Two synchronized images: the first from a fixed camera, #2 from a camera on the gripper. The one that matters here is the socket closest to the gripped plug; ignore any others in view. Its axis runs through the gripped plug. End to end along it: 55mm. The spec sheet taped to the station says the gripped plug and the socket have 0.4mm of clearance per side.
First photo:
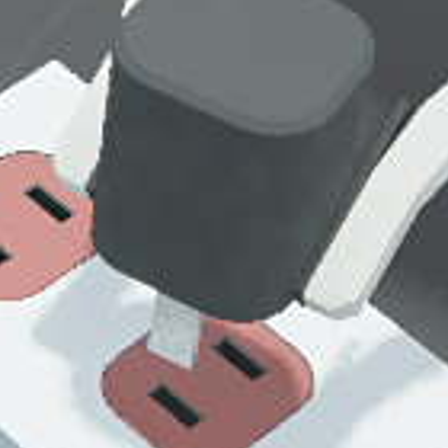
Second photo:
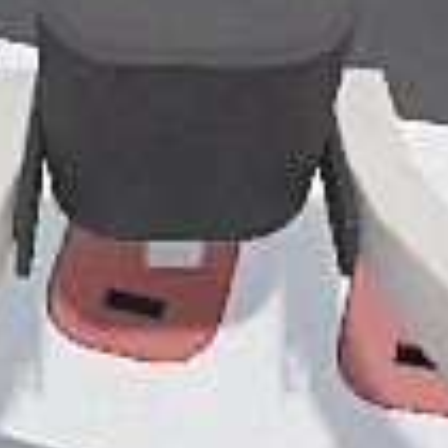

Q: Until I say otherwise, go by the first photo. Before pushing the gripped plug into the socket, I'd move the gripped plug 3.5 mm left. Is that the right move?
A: No. That move goes the wrong way. Swing the gripped plug's top 3 deg right, pivoting on its lower end. Turn it 14 deg clockwise, as seen from its top. Move the gripped plug 3.5 mm right. Then slide it straight in.
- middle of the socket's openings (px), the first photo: [207, 381]
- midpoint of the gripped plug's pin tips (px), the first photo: [194, 326]
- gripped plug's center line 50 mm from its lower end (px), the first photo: [239, 66]
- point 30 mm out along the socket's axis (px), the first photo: [244, 241]
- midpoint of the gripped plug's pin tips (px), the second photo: [172, 215]
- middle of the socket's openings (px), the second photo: [146, 258]
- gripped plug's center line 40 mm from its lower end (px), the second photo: [189, 34]
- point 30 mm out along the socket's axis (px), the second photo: [141, 153]
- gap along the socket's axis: 11.0 mm
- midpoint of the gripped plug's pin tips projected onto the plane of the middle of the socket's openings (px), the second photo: [173, 249]
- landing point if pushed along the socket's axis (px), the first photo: [181, 376]
